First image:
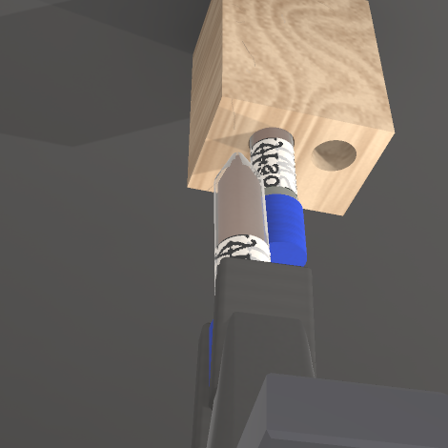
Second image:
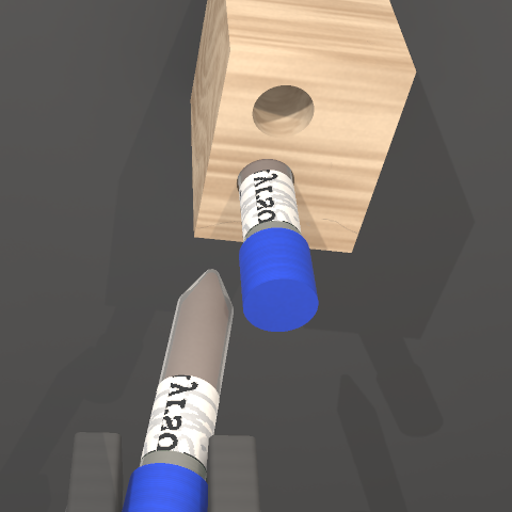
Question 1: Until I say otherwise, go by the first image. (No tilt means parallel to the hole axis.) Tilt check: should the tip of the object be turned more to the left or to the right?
right
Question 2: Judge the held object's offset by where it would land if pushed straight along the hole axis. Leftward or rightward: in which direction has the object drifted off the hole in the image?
Leftward
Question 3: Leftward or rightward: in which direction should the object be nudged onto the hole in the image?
Rightward
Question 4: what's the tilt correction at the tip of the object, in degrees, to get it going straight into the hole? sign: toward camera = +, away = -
+9°
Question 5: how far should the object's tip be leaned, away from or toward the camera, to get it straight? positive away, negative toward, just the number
-9°
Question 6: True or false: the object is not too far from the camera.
True
